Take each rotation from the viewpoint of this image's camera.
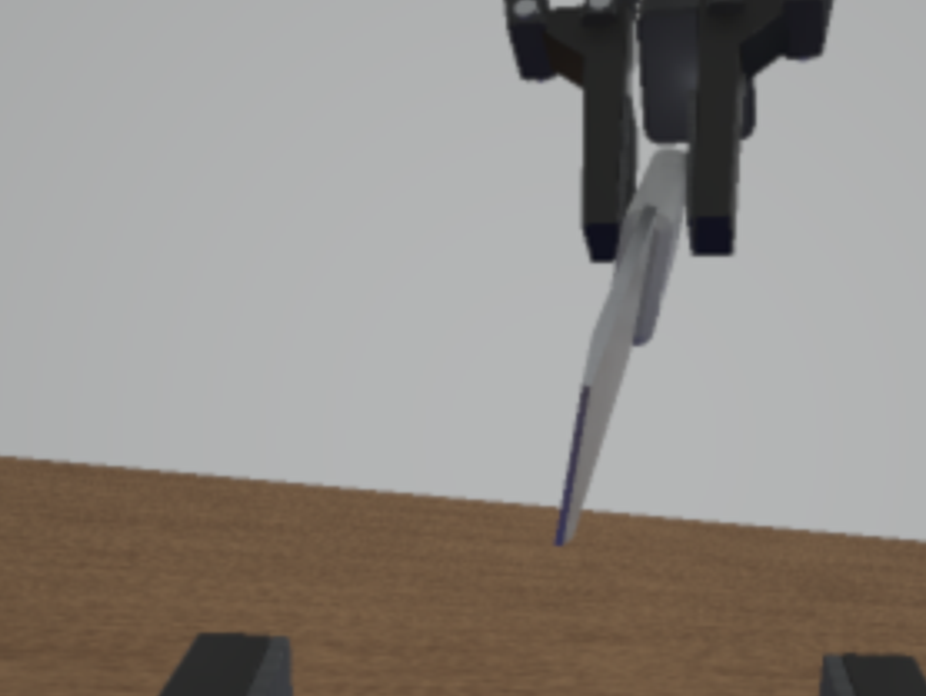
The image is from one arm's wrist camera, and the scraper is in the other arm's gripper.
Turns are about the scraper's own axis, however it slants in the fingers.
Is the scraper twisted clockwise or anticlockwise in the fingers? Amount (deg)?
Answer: clockwise, 15 degrees
